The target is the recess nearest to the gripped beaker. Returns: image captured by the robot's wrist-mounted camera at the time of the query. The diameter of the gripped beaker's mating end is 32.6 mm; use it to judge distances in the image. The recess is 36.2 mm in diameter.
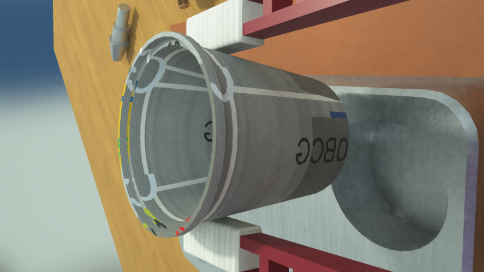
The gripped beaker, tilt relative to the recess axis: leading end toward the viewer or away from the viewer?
away

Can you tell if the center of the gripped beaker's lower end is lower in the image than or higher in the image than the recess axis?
higher

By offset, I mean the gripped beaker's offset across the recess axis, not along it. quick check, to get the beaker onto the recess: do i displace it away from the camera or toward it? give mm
toward the camera, 7.9 mm

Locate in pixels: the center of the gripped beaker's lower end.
(298, 136)

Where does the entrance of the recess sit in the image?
(379, 184)

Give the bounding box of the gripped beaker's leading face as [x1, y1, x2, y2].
[258, 78, 349, 194]

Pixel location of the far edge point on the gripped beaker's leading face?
(259, 150)

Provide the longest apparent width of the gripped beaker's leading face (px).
117 px

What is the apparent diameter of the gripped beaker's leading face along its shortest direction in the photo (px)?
90 px

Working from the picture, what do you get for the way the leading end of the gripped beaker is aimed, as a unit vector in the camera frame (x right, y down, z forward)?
[0.83, 0.01, 0.56]

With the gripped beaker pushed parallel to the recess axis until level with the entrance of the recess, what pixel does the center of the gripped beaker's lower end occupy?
(336, 127)

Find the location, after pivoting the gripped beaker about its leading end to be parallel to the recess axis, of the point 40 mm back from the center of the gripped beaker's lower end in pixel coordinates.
(166, 168)

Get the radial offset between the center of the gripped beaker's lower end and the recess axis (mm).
20.3 mm
